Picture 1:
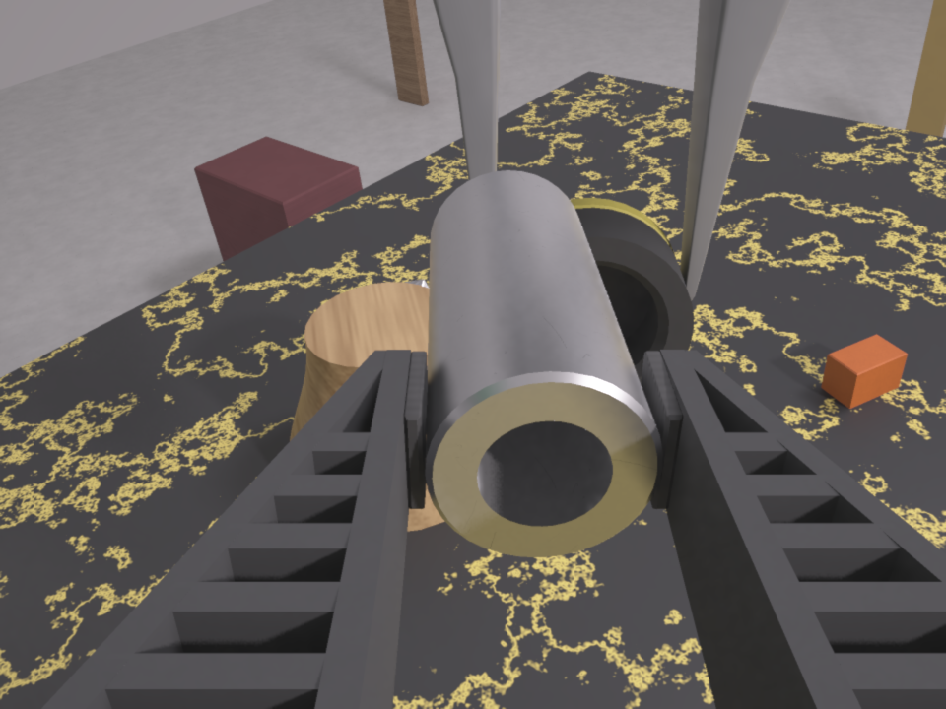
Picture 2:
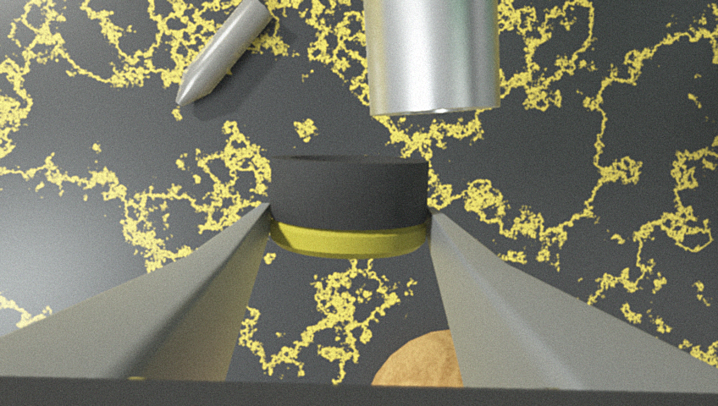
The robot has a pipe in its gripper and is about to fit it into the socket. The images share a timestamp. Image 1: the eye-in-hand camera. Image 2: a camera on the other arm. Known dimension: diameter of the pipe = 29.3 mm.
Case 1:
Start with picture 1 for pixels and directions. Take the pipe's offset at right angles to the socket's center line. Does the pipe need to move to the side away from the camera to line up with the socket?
Yes
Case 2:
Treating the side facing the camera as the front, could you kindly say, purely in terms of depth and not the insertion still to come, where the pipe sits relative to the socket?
In front of it
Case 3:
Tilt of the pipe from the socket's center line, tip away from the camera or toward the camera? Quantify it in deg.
Toward, 1°
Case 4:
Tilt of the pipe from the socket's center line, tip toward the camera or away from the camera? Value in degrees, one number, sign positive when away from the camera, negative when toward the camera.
-1
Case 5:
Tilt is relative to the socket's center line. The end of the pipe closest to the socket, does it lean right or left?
It leans left.
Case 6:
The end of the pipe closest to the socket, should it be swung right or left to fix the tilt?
It should be swung right.
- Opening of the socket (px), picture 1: (591,330)
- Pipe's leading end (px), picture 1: (506,243)
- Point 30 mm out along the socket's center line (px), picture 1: (601,409)
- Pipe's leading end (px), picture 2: (434,111)
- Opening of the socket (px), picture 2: (350,158)
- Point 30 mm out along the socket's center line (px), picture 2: (352,49)
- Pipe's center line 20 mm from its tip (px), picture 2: (430,20)
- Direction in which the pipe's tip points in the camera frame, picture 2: [0.07, 0.99, 0.13]
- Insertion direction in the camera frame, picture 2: [-0.03, 0.99, 0.14]
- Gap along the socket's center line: 12.6 mm
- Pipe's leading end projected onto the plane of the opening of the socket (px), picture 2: (431,166)
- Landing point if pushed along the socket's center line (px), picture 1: (507,218)
